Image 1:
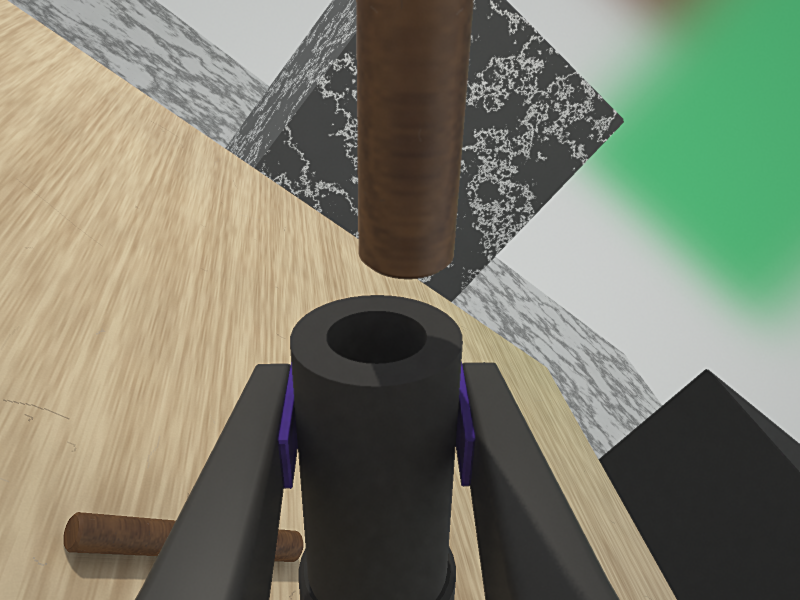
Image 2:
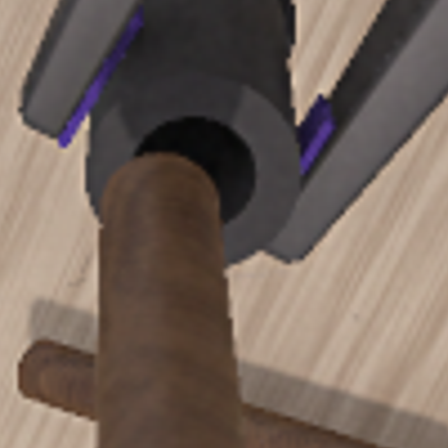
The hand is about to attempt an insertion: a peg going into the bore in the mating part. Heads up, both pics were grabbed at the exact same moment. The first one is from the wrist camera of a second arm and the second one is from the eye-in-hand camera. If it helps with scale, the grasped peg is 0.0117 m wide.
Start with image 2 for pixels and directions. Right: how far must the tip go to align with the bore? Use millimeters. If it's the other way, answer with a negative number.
3.4
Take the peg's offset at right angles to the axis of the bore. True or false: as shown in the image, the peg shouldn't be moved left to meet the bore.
True
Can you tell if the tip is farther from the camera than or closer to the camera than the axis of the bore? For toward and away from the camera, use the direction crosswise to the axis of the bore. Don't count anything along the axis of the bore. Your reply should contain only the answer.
closer
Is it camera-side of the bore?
Yes.
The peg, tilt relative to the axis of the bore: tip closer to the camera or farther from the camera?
farther
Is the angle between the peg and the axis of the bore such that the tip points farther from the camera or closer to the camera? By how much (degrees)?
farther, 3.5°
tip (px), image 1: (405, 259)
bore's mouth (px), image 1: (376, 335)
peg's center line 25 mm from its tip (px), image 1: (413, 46)
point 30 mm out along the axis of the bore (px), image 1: (375, 100)
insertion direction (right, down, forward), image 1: [-0.01, 0.88, 0.48]
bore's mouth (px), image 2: (193, 175)
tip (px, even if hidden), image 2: (159, 206)
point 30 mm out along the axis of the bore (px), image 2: (195, 308)
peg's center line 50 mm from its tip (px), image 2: (170, 435)
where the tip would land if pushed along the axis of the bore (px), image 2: (160, 162)
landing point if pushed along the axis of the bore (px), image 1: (404, 333)
